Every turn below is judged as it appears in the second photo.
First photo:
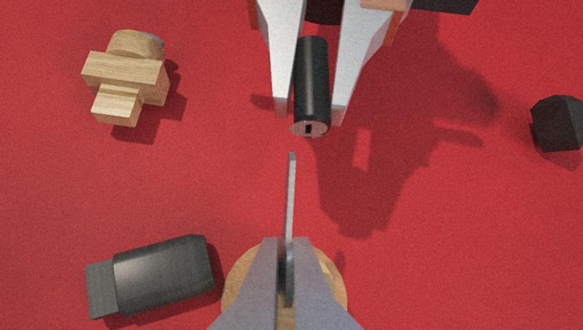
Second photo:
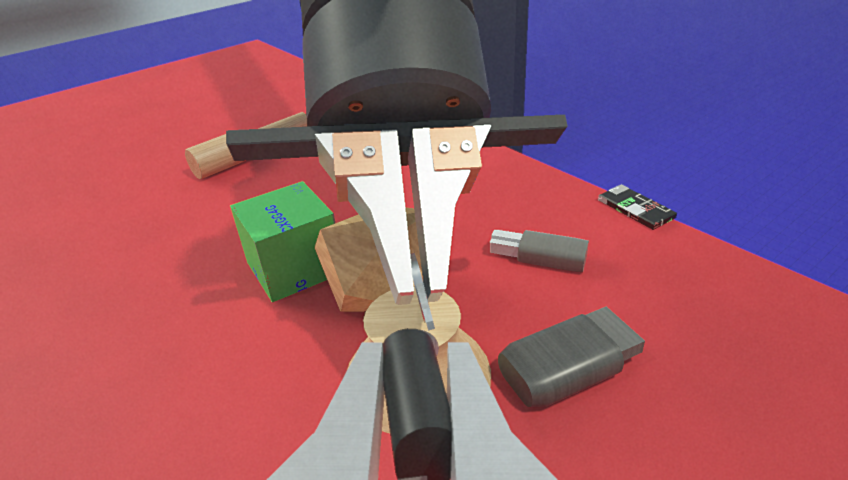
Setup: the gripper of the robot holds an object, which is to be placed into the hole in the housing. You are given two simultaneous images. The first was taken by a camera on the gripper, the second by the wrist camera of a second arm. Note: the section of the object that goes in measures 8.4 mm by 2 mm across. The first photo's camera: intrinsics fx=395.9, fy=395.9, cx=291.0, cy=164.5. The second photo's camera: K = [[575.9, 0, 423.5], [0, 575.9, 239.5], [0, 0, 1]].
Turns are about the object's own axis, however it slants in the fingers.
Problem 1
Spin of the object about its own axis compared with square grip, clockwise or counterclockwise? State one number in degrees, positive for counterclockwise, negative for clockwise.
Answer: 11
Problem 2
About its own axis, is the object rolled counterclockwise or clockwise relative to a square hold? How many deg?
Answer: Counterclockwise, 11 degrees
